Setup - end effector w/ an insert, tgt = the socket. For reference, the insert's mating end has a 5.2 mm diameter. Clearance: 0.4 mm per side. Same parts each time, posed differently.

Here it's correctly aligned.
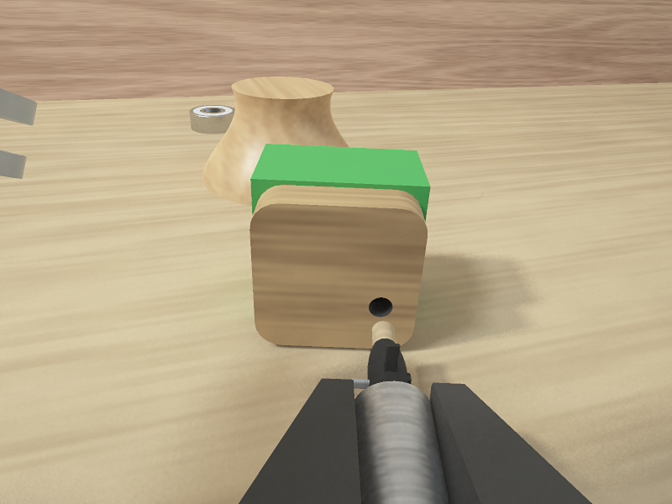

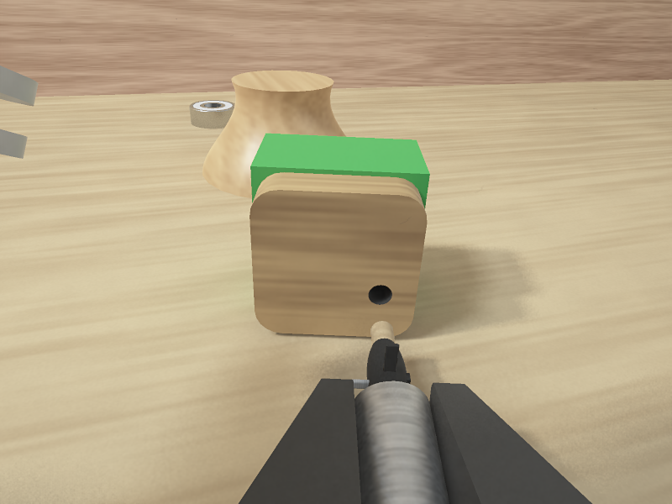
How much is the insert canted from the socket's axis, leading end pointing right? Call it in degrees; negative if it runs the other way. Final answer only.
0

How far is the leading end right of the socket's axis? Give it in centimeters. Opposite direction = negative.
-0.04

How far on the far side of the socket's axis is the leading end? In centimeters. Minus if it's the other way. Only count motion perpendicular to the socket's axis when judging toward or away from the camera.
0.24

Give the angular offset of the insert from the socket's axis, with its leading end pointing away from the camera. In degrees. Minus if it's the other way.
0

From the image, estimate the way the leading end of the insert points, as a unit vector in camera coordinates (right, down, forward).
[0.00, -0.51, 0.86]

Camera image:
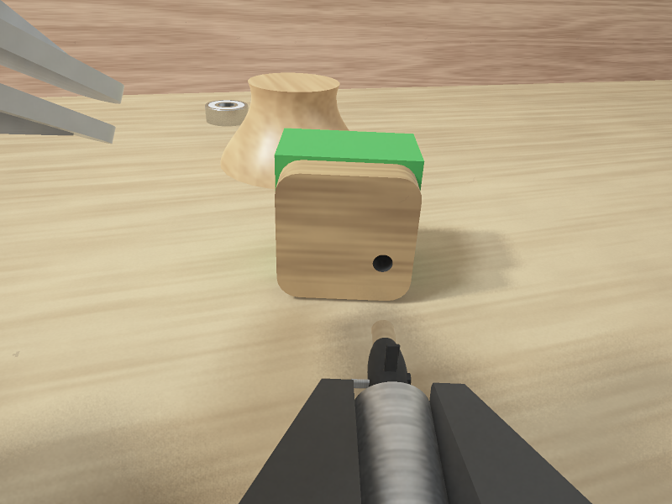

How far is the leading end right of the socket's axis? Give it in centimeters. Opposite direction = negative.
-0.19

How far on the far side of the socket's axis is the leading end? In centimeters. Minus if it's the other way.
-0.37

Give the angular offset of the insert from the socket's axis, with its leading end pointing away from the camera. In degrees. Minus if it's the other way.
-1

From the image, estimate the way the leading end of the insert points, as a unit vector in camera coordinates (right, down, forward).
[0.01, -0.52, 0.85]

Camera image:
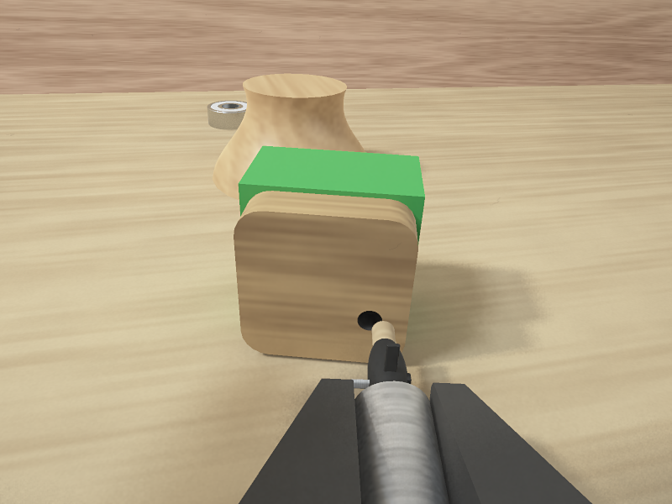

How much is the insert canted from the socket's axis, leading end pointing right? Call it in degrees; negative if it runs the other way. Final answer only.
-4

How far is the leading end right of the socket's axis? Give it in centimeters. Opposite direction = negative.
0.31

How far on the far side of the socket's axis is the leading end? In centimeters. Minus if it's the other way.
0.03

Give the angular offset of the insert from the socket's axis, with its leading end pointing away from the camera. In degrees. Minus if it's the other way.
1

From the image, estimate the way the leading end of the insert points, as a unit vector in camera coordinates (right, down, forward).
[0.01, -0.51, 0.86]
